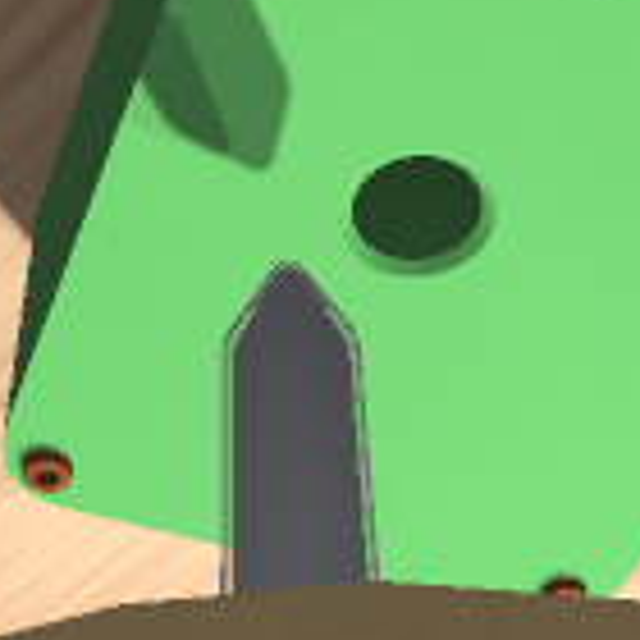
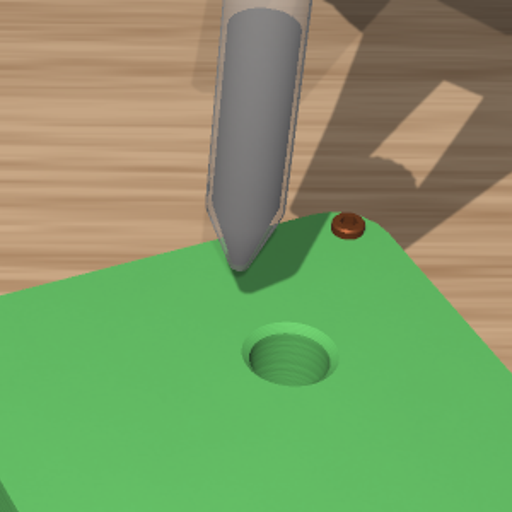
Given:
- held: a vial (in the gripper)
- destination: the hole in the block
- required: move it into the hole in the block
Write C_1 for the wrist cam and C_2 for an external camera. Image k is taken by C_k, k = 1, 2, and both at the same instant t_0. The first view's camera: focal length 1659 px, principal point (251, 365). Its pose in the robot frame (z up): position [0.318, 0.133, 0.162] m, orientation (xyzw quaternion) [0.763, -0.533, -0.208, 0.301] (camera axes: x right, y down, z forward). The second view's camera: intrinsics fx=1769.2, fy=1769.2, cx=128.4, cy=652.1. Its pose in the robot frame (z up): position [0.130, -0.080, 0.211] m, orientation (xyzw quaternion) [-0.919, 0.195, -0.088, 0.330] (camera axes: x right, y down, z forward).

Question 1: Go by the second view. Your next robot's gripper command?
Move the vial 8.8 mm to the right and 7.9 mm toward the viewer. Then push it straight in.
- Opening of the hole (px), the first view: (417, 217)
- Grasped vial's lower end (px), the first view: (288, 272)
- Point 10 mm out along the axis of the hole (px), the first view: (426, 289)
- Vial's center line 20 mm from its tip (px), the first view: (294, 438)
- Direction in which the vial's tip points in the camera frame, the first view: [-0.01, -0.68, 0.74]
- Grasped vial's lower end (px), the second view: (239, 264)
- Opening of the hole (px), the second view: (290, 353)
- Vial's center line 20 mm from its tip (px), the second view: (251, 145)
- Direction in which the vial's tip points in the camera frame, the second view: [-0.04, 0.64, 0.77]
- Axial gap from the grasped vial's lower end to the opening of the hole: 8.7 mm
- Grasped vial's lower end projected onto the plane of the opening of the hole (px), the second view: (234, 312)
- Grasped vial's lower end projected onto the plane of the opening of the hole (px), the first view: (286, 210)
